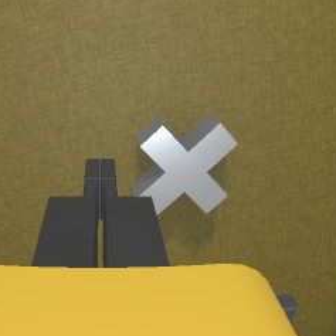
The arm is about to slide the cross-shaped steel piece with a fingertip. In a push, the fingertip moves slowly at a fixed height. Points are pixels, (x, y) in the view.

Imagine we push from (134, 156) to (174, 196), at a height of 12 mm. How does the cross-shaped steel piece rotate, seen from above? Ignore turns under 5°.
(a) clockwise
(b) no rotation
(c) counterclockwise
c
